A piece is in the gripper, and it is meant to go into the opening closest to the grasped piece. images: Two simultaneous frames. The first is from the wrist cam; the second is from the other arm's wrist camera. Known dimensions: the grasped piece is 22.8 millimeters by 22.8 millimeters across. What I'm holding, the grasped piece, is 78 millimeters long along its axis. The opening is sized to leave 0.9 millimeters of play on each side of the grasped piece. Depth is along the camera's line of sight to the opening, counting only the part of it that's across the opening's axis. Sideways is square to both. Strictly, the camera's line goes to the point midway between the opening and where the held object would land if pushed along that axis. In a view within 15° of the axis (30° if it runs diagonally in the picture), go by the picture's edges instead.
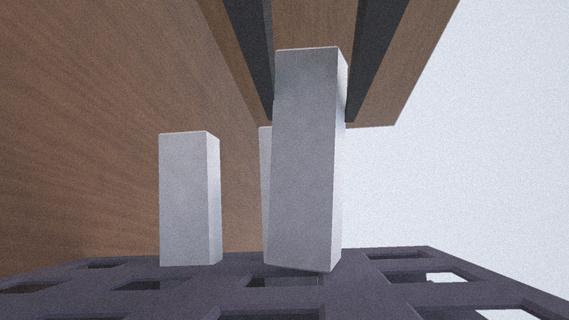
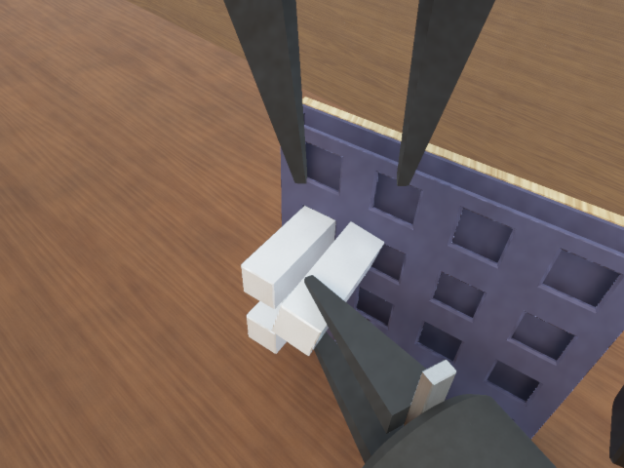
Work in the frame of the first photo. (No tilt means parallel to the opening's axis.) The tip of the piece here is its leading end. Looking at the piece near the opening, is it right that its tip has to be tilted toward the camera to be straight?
Yes
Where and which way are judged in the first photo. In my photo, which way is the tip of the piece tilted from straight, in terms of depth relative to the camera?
Away from the camera
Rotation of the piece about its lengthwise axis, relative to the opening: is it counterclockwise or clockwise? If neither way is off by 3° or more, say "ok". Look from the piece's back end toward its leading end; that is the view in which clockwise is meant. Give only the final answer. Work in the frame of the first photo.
clockwise
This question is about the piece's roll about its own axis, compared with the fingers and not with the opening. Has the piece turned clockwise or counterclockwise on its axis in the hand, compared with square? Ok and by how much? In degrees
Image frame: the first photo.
14° clockwise
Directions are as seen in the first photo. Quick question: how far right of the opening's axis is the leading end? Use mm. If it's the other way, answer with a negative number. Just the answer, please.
8.6
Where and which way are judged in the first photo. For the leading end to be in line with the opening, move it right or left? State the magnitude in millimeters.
8.6 mm left
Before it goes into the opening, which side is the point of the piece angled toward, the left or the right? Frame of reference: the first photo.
It's angled toward the left.
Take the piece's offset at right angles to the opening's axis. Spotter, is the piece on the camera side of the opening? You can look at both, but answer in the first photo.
No
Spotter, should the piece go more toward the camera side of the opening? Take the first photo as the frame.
Yes
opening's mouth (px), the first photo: (282, 277)
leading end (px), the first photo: (305, 262)
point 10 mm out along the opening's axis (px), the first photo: (280, 247)
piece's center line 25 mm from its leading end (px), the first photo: (308, 195)
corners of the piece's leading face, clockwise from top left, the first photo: (269, 266), (286, 253), (338, 259), (328, 273)
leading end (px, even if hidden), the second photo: (361, 244)
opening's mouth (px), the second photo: (382, 260)
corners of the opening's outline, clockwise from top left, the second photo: (366, 237), (404, 255), (397, 283), (362, 265)
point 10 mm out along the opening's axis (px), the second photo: (374, 270)
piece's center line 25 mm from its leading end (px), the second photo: (342, 268)
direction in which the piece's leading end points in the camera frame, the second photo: [0.48, -0.53, 0.69]
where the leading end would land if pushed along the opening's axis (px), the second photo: (363, 241)
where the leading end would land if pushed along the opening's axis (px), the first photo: (306, 269)
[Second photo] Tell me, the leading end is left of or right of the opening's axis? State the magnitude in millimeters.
15.8 mm left
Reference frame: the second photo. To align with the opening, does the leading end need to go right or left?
right
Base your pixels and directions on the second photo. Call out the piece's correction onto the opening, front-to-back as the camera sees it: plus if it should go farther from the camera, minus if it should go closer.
+2.4 mm
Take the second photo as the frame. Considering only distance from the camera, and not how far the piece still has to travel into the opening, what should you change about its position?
Move it farther from the camera
